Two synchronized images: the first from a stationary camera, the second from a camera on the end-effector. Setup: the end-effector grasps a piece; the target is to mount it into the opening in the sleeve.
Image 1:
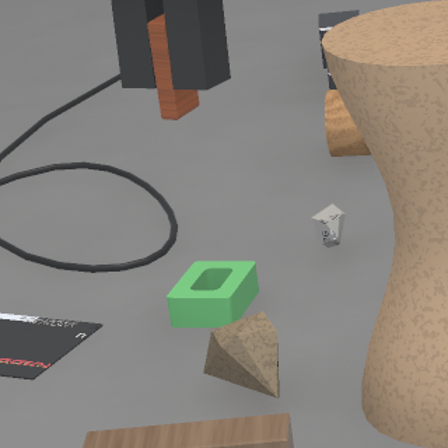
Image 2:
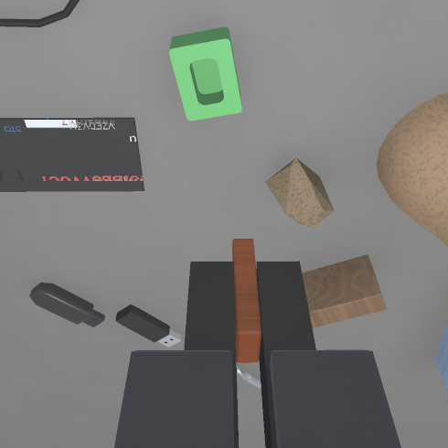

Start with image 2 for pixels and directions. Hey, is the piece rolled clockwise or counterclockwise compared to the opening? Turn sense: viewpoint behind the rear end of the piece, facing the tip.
clockwise
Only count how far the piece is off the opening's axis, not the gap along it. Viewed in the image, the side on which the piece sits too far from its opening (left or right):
Right
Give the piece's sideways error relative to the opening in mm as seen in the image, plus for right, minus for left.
+10.5 mm
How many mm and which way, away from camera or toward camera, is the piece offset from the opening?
22.1 mm away from the camera.
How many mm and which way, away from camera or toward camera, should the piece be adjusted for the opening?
22.1 mm toward the camera.
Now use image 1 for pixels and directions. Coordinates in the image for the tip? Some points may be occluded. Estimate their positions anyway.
[180, 113]
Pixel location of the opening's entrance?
[211, 279]
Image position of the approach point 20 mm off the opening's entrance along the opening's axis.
[204, 225]
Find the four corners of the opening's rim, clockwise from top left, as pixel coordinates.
[205, 267], [234, 268], [217, 290], [188, 290]
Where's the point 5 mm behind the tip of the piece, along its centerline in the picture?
[178, 98]
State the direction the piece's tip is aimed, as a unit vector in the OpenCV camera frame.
[0.08, 0.92, 0.38]
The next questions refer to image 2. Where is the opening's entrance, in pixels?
[207, 82]
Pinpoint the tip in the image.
[242, 253]
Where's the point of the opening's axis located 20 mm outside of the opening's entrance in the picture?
[206, 109]
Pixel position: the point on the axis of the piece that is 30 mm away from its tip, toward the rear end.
[247, 341]
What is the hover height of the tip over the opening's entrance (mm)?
68.6 mm
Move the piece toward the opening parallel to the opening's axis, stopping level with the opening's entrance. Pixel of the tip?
[234, 129]
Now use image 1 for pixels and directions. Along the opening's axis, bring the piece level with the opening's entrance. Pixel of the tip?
[209, 307]
